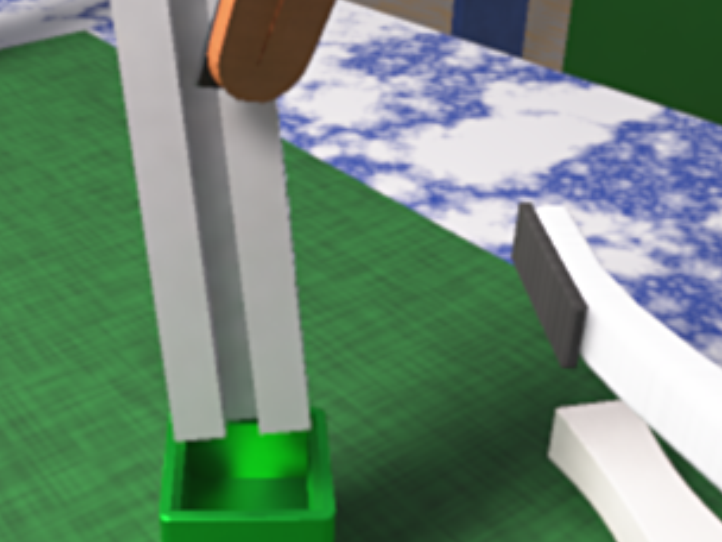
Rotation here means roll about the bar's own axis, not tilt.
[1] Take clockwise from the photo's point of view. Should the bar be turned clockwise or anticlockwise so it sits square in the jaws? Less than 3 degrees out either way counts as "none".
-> anticlockwise
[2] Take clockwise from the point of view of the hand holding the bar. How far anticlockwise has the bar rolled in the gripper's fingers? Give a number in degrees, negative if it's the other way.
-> -27
